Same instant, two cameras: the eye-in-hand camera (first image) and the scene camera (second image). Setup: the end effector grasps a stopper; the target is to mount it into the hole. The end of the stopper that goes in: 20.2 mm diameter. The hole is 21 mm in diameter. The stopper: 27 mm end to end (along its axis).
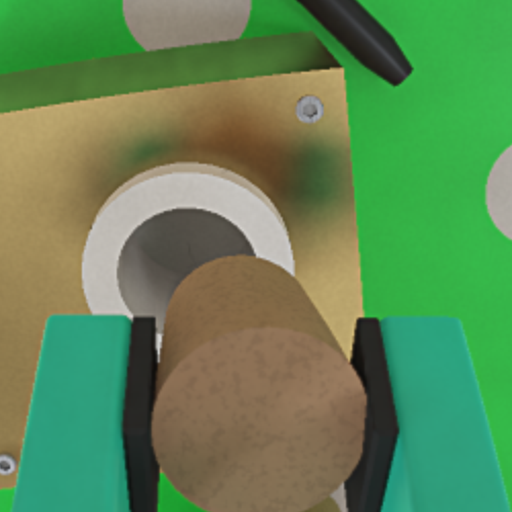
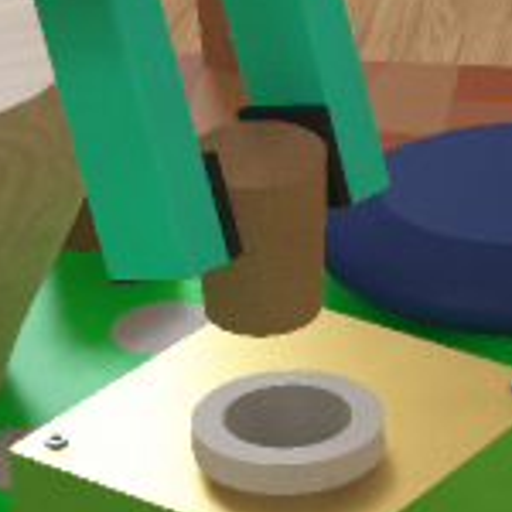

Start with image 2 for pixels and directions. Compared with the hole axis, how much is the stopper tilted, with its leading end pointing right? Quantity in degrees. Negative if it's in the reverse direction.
0
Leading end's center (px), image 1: (239, 326)
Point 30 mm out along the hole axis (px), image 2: (281, 250)
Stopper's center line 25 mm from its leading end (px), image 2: (256, 166)
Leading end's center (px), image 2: (263, 306)
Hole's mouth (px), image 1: (187, 275)

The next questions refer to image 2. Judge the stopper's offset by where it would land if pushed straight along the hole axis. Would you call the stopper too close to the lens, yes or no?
Yes
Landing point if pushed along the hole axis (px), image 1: (235, 258)

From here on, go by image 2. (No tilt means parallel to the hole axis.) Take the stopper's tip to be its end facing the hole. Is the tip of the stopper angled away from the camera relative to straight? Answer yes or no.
yes
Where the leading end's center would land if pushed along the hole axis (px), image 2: (268, 437)
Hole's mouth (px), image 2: (287, 415)
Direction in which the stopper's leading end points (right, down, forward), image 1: [-0.07, -0.41, 0.91]
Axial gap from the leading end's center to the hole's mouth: 0.0237 m
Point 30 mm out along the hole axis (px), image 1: (181, 368)
